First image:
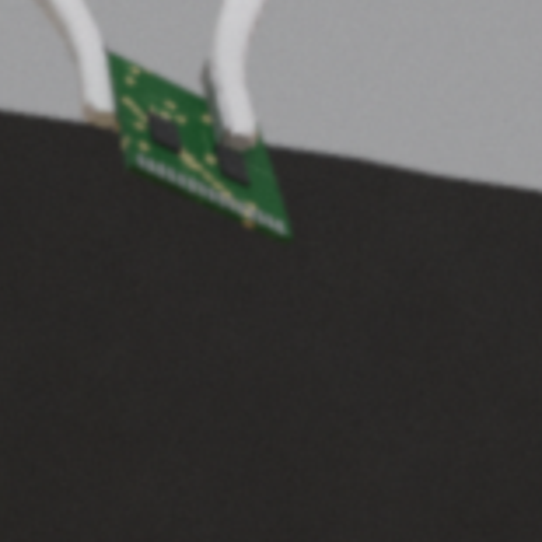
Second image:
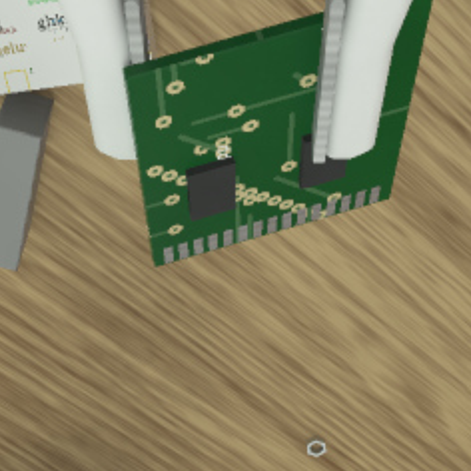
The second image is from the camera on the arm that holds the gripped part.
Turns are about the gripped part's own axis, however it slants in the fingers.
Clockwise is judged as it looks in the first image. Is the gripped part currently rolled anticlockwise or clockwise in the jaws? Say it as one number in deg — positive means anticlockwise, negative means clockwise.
-18
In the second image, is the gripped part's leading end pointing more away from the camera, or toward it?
away
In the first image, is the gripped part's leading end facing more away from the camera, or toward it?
toward
